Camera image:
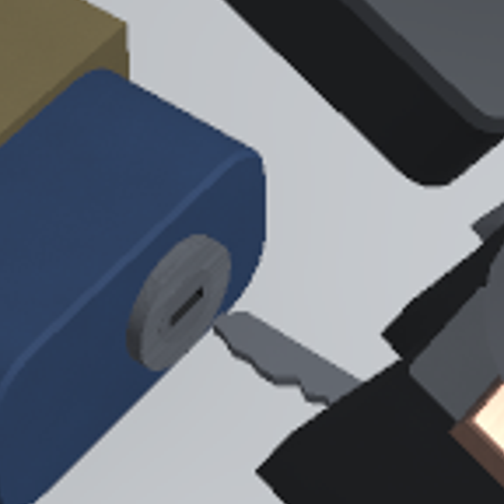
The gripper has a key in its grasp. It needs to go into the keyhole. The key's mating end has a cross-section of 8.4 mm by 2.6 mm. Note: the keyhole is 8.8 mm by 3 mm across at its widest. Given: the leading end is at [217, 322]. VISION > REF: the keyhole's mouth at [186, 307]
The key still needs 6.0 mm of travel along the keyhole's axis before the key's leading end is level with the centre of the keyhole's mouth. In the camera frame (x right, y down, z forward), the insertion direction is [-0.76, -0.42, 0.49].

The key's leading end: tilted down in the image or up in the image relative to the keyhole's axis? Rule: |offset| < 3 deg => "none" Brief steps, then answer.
Leading end at [217, 322]
20 mm back along its center line: [311, 380]
If it were straight, that would be at [311, 379]
The difference has a component of 1.2 px down in the image
At about 5.99 px/mm, that's 1.2 / 5.99 = 0.2 mm
Its tail end leans asin(0.2 / 20) = 1° that way, so its leading end points up in the image
Answer: none

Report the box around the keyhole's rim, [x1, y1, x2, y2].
[169, 285, 202, 328]

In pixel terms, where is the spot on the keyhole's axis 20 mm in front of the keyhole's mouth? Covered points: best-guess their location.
[279, 362]

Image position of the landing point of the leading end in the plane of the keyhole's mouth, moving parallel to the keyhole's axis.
[189, 306]

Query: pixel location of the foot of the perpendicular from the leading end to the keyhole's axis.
[213, 323]
